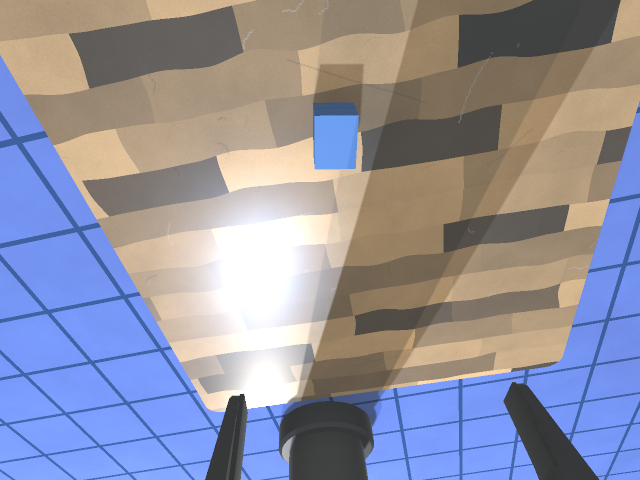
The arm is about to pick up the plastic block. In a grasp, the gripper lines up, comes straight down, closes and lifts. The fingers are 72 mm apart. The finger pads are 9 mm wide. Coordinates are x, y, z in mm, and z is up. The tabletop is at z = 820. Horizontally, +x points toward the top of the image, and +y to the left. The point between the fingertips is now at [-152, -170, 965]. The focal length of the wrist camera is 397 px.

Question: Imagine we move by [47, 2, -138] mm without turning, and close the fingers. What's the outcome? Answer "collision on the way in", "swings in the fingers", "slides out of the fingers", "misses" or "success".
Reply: misses

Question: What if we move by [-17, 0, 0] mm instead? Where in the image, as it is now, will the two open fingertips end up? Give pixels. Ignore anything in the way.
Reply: [252, 435] and [492, 424]

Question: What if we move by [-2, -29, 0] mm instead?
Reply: [351, 402] and [605, 391]

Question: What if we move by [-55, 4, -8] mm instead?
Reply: [253, 471] and [446, 461]

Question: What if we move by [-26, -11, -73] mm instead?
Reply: [293, 289] and [448, 284]

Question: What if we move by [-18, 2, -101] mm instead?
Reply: [267, 241] and [408, 237]

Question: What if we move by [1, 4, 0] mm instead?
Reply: [230, 400] and [493, 389]
